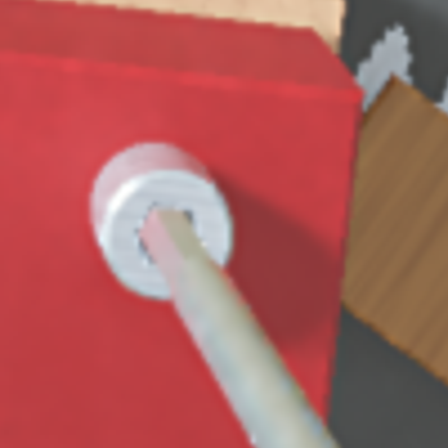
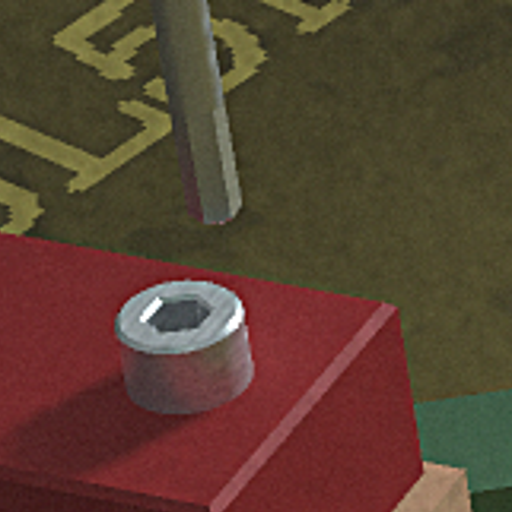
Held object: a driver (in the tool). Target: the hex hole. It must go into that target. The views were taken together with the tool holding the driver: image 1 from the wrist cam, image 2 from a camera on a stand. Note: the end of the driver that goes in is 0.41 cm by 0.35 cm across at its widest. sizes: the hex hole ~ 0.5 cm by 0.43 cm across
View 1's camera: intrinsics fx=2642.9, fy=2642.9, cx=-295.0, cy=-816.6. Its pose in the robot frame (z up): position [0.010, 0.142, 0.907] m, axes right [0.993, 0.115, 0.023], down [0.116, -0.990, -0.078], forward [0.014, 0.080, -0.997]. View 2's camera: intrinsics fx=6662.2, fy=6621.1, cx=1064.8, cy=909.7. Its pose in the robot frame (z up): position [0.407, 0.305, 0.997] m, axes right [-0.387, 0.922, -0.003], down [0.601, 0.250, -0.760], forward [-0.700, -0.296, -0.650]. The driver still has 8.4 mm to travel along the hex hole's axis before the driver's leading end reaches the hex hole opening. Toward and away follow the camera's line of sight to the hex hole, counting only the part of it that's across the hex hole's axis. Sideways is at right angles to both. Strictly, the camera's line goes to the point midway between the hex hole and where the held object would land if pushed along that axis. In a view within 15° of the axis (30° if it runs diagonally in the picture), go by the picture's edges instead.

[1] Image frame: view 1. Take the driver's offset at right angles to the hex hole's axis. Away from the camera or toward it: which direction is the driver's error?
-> Toward the camera.

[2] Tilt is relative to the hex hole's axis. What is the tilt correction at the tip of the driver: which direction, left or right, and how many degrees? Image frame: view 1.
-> Right, 2°
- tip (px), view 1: (166, 231)
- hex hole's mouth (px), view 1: (169, 237)
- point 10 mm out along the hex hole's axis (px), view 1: (196, 293)
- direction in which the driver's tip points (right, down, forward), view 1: [-0.05, 0.03, 1.00]
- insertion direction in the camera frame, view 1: [-0.01, 0.01, 1.00]
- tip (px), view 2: (215, 211)
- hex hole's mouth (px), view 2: (177, 313)
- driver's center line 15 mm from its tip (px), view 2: (185, 43)
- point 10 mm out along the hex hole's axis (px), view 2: (157, 201)
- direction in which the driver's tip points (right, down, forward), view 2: [0.06, 0.75, 0.66]
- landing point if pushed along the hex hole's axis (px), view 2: (231, 305)
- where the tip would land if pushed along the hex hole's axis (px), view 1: (144, 187)

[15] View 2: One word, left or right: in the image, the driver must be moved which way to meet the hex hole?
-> left

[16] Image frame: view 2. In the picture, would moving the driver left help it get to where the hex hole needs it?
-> Yes
